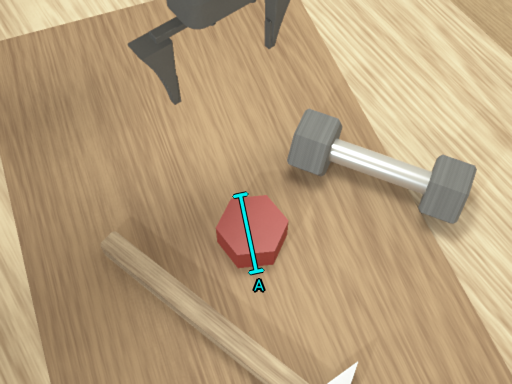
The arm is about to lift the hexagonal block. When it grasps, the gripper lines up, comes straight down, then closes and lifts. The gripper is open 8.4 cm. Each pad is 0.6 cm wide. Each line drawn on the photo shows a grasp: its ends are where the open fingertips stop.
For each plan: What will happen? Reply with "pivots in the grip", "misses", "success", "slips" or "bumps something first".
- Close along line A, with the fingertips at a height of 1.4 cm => success
